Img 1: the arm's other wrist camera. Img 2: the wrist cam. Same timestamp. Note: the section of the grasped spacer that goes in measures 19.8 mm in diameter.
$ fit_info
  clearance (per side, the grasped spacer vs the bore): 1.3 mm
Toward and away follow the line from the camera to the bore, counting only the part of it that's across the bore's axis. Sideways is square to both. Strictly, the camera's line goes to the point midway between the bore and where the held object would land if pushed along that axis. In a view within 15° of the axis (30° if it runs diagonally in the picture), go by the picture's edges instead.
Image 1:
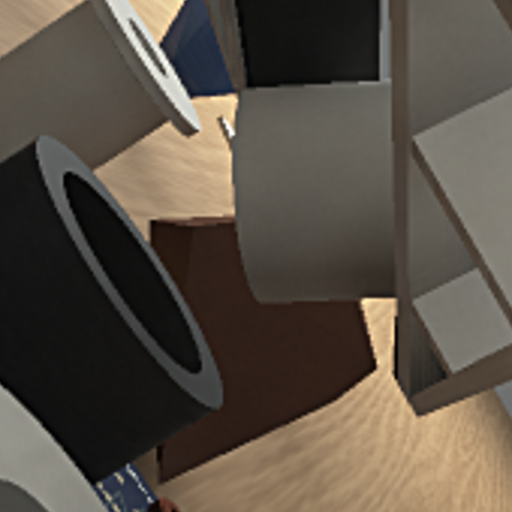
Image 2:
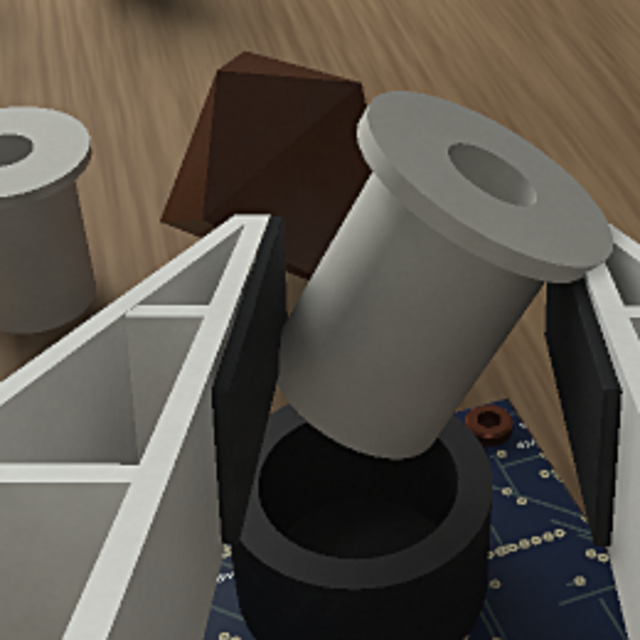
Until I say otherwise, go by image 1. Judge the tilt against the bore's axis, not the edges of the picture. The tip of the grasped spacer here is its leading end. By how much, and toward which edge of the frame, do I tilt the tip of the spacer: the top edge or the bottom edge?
28° toward the bottom edge
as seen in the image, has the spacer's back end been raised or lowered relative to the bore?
it's been lowered.
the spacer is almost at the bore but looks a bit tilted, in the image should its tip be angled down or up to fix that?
its tip should be angled down.
